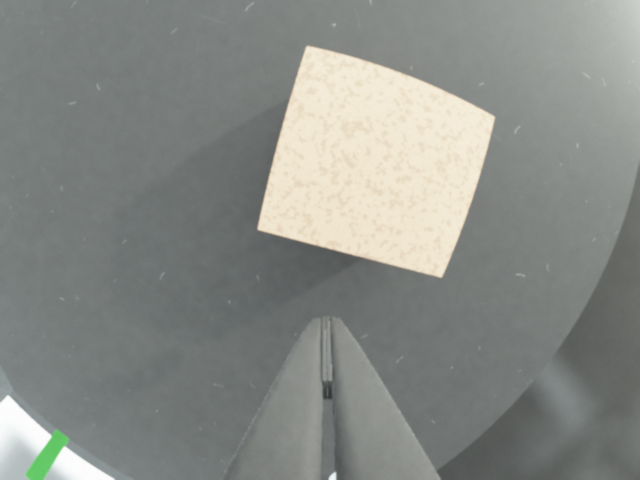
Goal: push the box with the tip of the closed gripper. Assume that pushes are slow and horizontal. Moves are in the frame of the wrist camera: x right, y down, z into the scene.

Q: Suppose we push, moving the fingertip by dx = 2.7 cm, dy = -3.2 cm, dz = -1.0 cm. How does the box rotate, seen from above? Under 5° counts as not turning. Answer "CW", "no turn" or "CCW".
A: CCW
